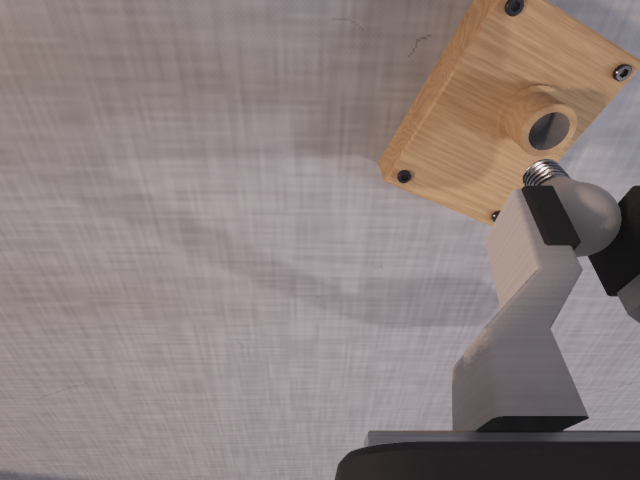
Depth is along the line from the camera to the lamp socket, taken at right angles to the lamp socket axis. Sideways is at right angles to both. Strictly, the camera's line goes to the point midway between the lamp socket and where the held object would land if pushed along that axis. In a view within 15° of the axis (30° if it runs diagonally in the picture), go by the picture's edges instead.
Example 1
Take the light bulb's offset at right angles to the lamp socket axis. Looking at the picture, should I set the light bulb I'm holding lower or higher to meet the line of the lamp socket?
higher
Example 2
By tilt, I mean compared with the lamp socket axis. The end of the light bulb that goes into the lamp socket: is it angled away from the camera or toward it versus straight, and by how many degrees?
Away from the camera, 2°
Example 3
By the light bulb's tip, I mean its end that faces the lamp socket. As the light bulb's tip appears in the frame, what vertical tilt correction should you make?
Tip tilted down
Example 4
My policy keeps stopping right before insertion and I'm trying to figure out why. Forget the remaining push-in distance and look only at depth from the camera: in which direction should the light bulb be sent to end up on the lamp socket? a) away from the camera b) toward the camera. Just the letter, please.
b
